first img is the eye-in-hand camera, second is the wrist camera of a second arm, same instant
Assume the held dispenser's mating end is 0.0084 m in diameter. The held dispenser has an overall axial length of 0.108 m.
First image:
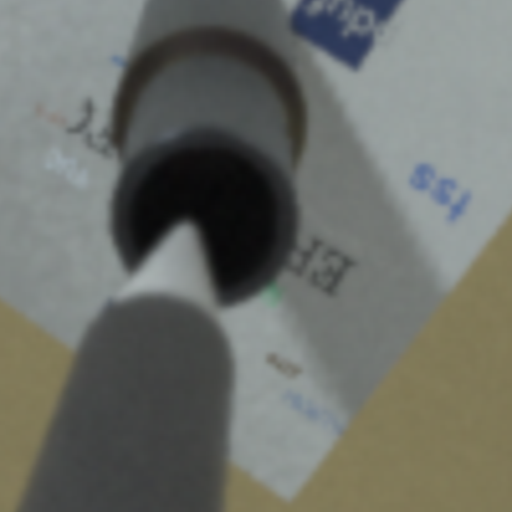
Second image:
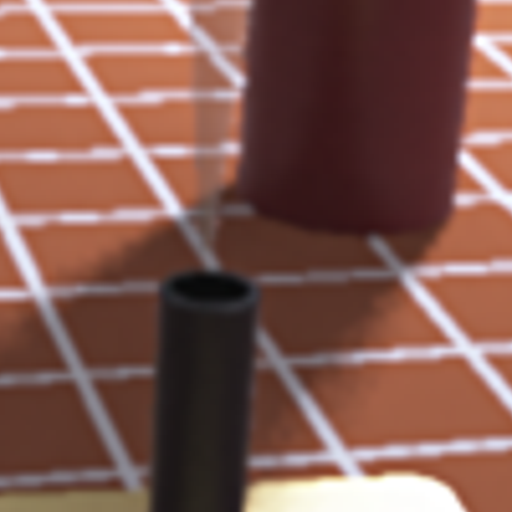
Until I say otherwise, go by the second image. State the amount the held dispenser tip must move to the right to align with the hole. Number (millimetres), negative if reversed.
+1.0
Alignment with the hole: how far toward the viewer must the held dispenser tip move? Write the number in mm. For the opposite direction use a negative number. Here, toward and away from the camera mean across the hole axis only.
+0.9
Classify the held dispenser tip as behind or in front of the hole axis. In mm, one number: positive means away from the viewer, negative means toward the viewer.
+0.9
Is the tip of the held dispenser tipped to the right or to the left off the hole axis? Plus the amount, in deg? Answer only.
0°
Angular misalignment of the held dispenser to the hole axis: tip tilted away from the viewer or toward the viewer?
toward
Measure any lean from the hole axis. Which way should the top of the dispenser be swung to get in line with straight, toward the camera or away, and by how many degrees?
Toward the camera, 2°
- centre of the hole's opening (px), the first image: [204, 220]
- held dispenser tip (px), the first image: [185, 235]
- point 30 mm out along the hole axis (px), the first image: [198, 325]
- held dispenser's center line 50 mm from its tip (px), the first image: [140, 436]
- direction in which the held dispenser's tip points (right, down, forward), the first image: [0.03, -0.11, 0.99]
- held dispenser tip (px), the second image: [205, 252]
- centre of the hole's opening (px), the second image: [210, 288]
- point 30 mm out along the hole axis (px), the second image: [223, 77]
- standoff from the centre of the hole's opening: 4.9 mm
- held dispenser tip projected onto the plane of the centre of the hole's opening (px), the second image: [203, 285]
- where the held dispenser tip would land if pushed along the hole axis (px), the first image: [186, 220]
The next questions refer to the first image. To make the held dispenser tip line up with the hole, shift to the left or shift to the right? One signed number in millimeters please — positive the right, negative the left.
+1.3
